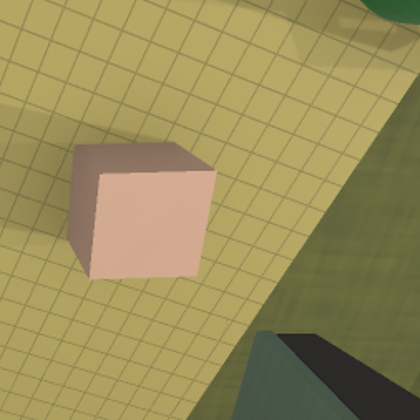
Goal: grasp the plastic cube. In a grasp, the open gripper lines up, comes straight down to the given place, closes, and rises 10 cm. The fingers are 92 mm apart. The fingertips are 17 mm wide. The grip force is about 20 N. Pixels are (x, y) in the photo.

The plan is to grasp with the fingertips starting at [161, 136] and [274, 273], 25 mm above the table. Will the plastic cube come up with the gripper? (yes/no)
no
